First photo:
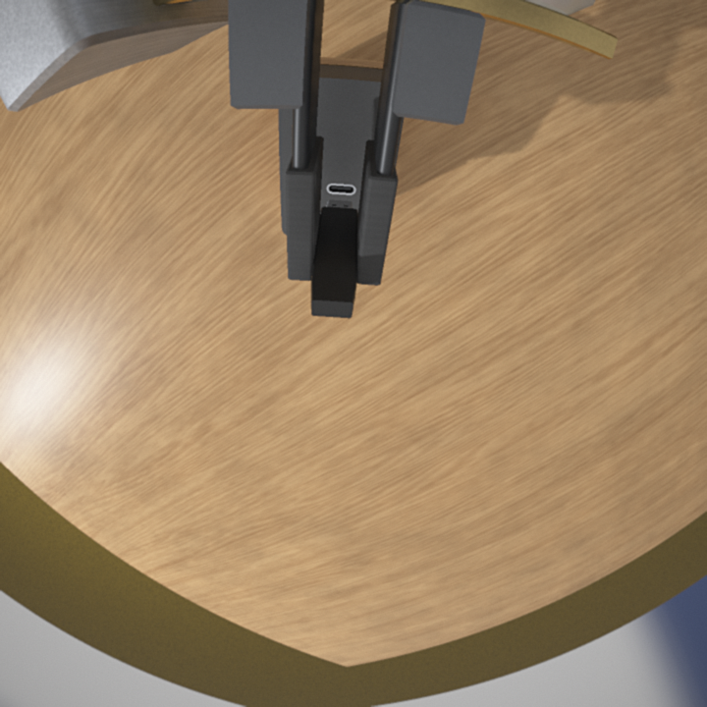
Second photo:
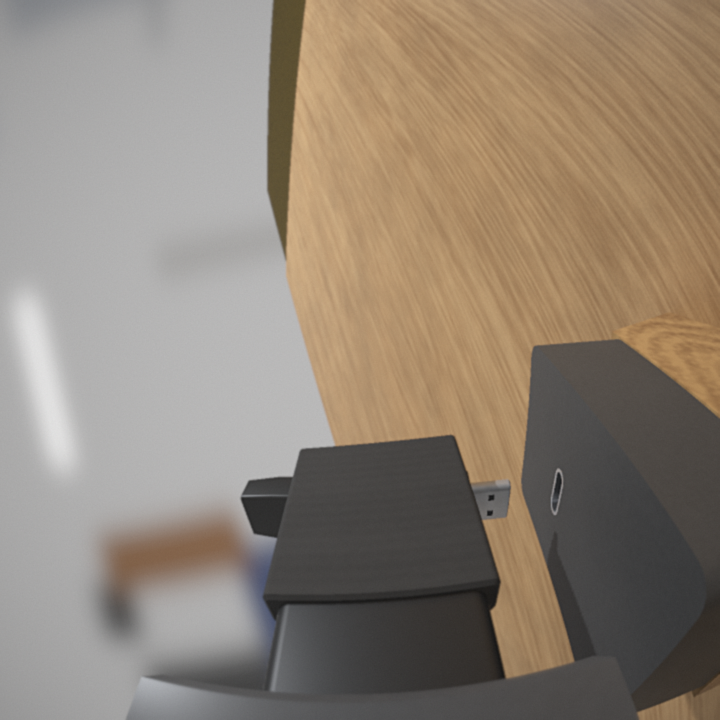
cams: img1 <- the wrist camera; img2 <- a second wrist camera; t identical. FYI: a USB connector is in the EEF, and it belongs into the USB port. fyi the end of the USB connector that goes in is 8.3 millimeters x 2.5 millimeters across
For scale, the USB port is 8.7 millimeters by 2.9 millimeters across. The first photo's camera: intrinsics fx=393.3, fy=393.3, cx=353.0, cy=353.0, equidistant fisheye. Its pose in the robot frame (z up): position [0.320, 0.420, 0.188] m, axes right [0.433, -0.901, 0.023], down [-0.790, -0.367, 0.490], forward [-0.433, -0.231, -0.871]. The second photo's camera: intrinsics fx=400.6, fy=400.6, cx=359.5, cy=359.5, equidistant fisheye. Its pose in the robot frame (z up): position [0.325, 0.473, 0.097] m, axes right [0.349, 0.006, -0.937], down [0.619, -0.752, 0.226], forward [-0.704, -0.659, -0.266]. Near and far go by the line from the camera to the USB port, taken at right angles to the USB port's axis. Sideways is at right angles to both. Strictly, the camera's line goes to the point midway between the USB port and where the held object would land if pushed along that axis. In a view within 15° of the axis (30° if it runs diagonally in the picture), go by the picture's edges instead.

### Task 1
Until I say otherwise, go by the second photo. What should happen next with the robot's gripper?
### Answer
It's lined up and straight, so slide it straight in.

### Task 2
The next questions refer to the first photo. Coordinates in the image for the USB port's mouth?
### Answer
(341, 189)

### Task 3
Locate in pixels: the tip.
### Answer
(340, 203)

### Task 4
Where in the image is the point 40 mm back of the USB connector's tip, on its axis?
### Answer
(333, 290)

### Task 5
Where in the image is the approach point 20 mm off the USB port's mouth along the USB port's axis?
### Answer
(338, 222)

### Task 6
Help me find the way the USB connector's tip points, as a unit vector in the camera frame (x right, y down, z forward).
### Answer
[0.02, -0.81, 0.59]

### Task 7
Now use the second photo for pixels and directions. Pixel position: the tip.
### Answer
(507, 498)

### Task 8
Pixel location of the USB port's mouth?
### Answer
(556, 492)

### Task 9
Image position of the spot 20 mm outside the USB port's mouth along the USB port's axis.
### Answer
(446, 504)

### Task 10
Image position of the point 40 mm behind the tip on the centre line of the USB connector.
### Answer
(282, 508)

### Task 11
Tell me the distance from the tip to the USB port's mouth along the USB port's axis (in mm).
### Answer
9.2 mm

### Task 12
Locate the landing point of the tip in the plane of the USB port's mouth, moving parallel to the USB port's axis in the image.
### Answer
(556, 492)

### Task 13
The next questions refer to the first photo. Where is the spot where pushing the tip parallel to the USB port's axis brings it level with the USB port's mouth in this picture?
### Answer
(341, 189)
